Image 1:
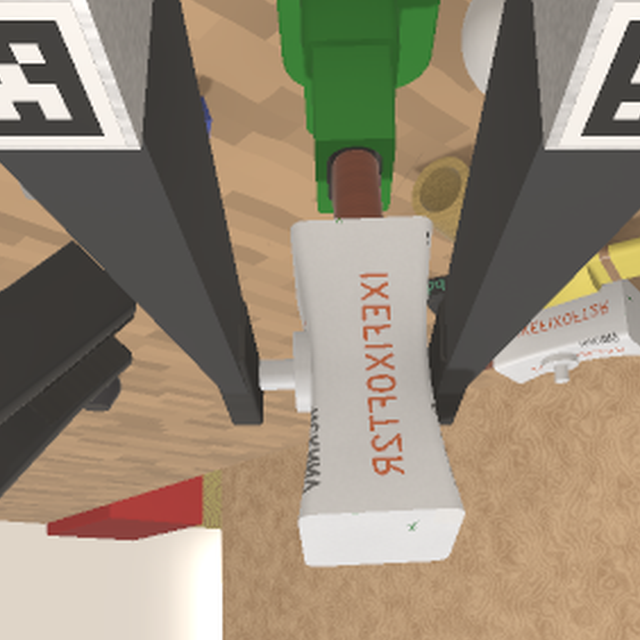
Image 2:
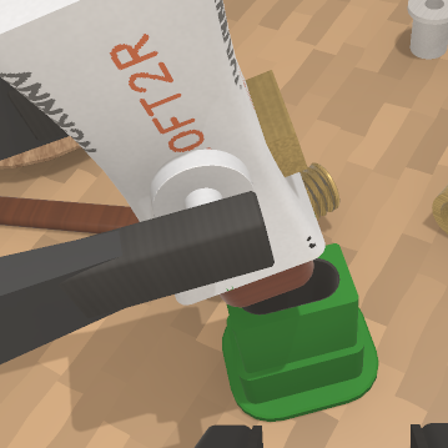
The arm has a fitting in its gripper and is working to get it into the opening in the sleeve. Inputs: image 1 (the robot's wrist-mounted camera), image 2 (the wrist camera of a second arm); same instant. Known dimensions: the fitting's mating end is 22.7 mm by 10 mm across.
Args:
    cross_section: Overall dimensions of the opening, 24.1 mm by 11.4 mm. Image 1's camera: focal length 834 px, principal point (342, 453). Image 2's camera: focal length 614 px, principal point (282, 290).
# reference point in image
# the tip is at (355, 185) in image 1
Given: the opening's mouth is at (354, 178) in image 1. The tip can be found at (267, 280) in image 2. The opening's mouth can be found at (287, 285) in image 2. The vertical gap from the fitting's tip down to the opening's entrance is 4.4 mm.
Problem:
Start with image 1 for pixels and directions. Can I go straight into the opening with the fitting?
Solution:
Not yet. Swing the fitting's tail end 10.7° away from the viewer, pivoting on its tip. Shift the fitting 4.4 mm away from the viewer. Then push it straight in.
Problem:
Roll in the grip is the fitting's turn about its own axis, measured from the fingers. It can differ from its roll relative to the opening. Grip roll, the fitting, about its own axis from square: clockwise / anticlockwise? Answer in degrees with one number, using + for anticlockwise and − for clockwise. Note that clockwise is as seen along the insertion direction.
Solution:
0.4
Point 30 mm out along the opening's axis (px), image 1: (360, 301)
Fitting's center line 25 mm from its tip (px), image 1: (361, 279)
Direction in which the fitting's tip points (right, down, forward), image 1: [-0.05, -0.91, 0.40]
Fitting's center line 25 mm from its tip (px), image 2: (232, 216)
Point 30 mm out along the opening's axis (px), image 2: (276, 202)
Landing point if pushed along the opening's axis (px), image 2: (269, 290)
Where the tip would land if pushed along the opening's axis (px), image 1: (354, 167)
